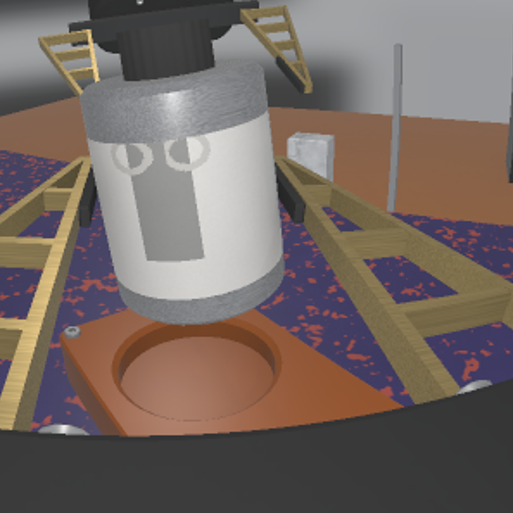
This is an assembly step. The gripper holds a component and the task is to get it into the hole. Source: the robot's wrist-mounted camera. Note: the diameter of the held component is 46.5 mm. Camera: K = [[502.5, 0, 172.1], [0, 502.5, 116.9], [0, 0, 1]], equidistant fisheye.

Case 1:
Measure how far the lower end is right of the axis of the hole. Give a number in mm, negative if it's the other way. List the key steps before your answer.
Lower end at (202, 282), hole at (196, 360)
Gap along the axis ≈ 39.2 mm
Pushed straight in, it lands at (206, 383)
Its miss has a component of 9.0 px right
Scale that way ≈ 3.04 px/mm
Offset = 9.0 / 3.04 = 3.0 mm
So: 3.0
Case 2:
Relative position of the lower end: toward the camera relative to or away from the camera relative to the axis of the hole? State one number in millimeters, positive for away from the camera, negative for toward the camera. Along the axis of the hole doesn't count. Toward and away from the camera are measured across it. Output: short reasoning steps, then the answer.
Lower end at (202, 282), hole at (196, 360)
Gap along the axis ≈ 39.2 mm
Pushed straight in, it lands at (206, 383)
Its miss has a component of 22.8 px toward the camera
Scale that way ≈ 1.93 px/mm
Offset = 22.8 / 1.93 = 11.8 mm
So: -11.8
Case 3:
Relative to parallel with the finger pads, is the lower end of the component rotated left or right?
right
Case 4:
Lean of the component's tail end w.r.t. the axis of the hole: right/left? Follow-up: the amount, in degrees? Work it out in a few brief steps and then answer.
Lower end at (202, 282)
50 mm back along its center line: (175, 109)
If it were straight, that would be at (193, 108)
The difference has a component of 18.5 px left
At about 3.97 px/mm, that's 18.5 / 3.97 = 4.7 mm
Its tail end leans asin(4.7 / 50) = 5° that way, so its lower end points right
So: left, 5°
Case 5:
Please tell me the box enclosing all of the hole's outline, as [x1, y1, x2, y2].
[117, 316, 275, 416]
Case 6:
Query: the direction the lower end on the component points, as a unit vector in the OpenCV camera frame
[0.15, 0.97, 0.18]
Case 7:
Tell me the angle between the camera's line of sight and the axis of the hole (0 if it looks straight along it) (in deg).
50°
